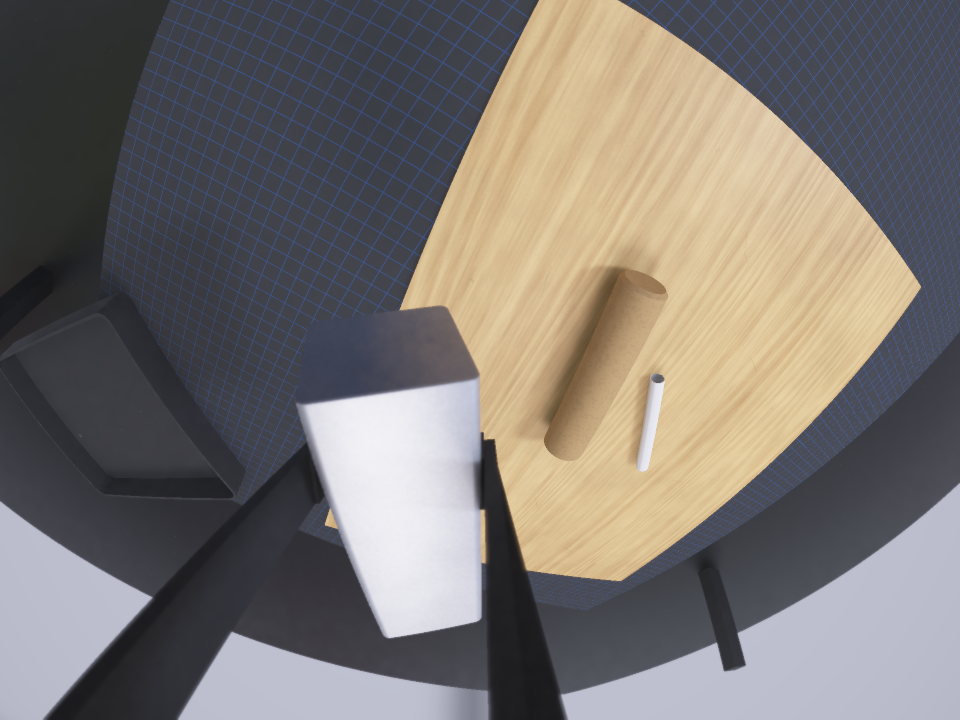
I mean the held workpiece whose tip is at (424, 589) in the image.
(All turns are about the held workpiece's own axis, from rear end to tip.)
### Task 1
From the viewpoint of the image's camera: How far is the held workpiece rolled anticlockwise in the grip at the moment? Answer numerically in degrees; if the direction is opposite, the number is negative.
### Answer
14.9

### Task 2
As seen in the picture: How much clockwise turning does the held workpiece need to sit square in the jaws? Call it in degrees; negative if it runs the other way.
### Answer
14.9

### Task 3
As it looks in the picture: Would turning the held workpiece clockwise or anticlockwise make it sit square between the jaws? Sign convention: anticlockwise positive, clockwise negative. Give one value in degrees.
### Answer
-14.9

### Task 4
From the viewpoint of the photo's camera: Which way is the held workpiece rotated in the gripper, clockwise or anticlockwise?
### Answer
Anticlockwise
